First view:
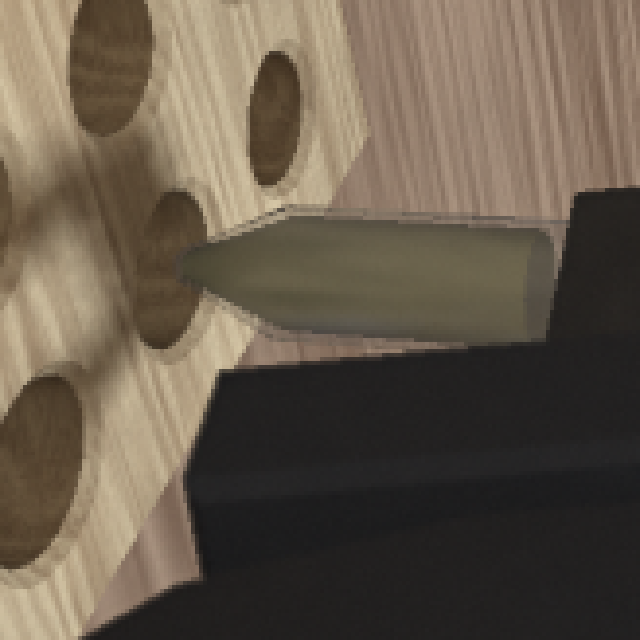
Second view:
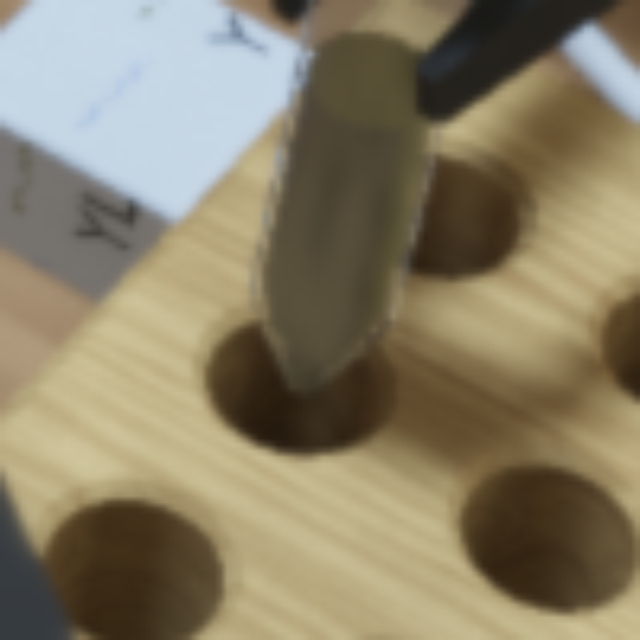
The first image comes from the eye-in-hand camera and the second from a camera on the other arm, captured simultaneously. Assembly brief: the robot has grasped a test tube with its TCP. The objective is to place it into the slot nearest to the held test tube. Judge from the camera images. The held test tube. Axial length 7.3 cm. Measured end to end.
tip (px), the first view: (180, 265)
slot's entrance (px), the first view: (181, 269)
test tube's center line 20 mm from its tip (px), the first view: (353, 276)
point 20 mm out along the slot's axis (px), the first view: (354, 281)
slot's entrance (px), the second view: (294, 376)
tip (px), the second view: (303, 378)
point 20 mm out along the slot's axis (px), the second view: (327, 234)
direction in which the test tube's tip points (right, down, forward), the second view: [-0.05, 0.72, 0.69]
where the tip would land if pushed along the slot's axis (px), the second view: (302, 379)
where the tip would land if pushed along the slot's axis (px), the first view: (179, 264)
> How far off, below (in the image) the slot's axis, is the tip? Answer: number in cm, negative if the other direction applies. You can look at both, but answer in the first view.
-0.04
